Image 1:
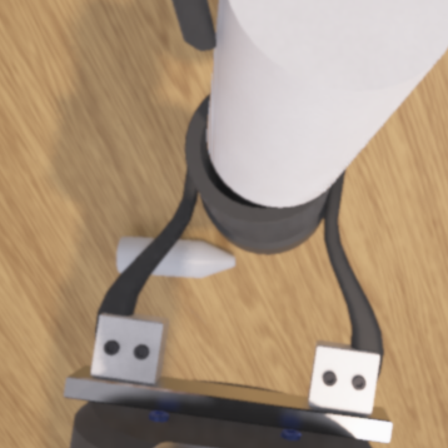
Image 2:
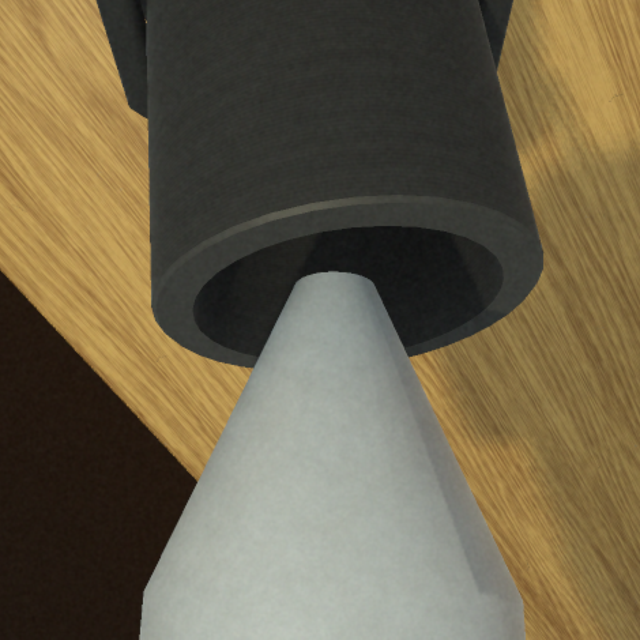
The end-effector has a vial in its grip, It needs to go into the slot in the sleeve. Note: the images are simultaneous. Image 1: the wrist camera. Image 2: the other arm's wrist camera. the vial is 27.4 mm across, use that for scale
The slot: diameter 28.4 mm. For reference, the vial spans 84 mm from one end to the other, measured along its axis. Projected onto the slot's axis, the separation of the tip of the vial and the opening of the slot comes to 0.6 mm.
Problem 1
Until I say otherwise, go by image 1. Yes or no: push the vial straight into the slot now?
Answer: No. Swing the vial's back end 7 deg to the left and 3 deg toward the bottom of the picture, pivoting on its tip. Shift the vial 1 mm to the left and 6 mm toward the top of the picture. Then guide it straight in.
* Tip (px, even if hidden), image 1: (264, 170)
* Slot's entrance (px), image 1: (262, 147)
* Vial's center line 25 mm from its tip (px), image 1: (278, 137)
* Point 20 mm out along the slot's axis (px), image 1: (259, 122)
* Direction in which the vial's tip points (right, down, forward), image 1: [-0.18, 0.17, 0.97]
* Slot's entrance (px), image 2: (347, 305)
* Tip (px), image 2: (334, 287)
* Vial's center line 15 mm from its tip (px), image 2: (332, 464)
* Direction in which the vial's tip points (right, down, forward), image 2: [0.02, -0.94, 0.35]
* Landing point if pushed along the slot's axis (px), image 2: (333, 281)
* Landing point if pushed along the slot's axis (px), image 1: (264, 170)
